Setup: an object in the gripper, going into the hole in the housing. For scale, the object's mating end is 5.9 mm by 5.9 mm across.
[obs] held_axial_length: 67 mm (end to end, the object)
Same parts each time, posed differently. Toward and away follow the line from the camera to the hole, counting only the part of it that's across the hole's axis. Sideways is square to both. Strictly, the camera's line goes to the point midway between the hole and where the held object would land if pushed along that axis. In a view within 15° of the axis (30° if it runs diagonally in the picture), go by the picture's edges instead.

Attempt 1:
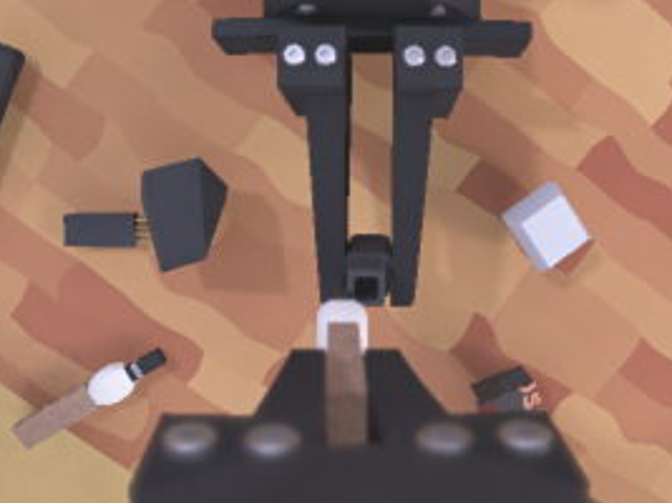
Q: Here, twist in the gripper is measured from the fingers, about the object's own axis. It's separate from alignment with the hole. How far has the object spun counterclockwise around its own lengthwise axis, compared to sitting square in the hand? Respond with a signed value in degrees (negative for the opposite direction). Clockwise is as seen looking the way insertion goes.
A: 0

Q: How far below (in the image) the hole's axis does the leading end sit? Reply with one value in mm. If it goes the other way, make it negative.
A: 3.2

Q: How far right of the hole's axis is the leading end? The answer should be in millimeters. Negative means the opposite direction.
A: -6.3

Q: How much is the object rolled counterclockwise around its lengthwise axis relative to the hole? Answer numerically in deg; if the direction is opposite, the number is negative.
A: 0

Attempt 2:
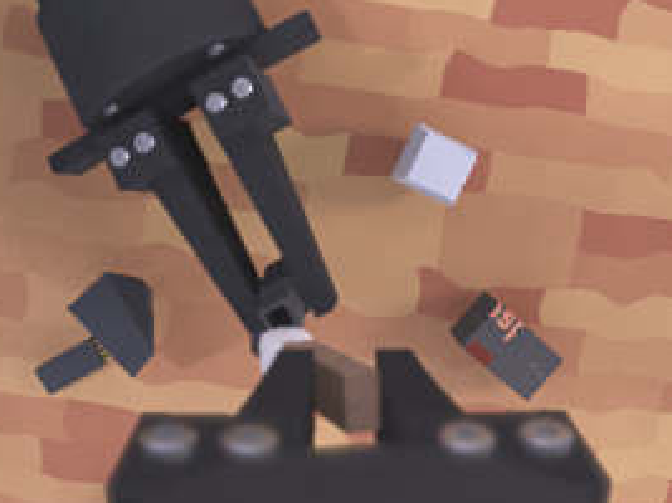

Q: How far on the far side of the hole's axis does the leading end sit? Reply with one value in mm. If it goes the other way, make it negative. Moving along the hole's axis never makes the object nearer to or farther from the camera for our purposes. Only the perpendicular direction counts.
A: 2.3

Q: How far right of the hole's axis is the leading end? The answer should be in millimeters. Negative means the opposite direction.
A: -3.3

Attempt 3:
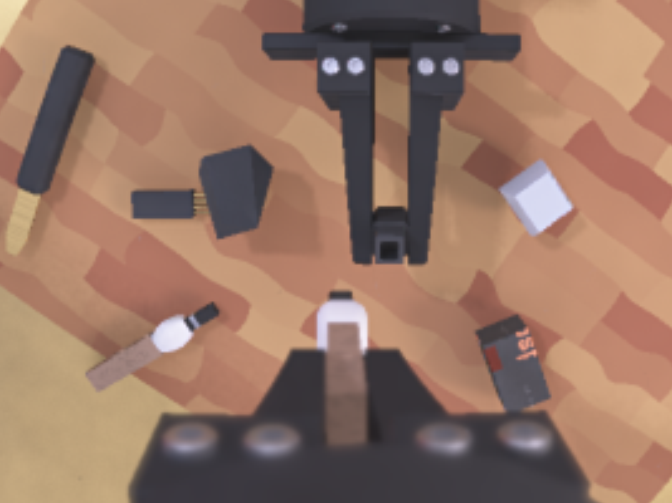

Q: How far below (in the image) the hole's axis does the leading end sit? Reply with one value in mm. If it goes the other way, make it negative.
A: -0.2

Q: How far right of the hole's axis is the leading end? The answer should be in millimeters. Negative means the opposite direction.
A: -11.5

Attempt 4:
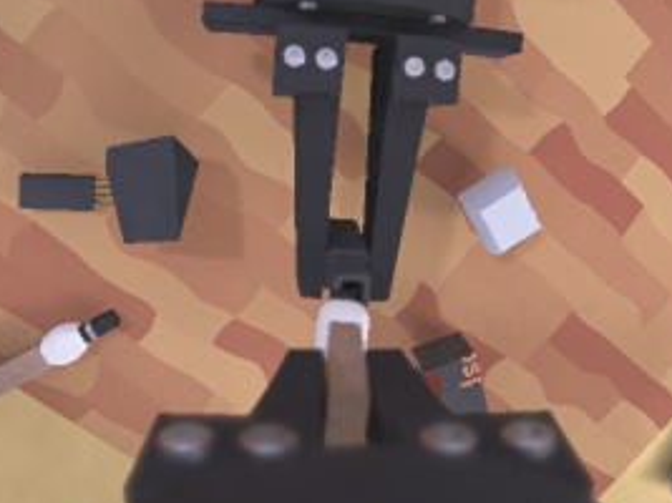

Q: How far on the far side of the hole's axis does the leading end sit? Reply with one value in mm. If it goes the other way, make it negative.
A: -1.5

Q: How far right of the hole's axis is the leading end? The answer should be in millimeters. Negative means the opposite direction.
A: -3.3

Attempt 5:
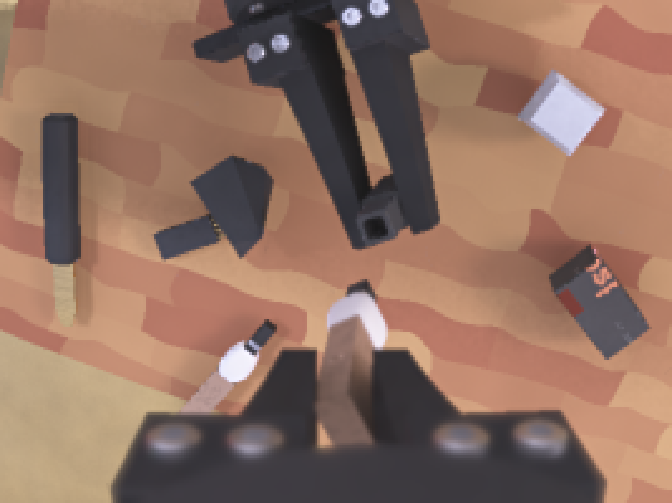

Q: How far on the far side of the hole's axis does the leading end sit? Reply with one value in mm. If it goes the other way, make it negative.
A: 5.7

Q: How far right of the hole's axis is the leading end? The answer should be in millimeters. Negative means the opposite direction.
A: 5.7
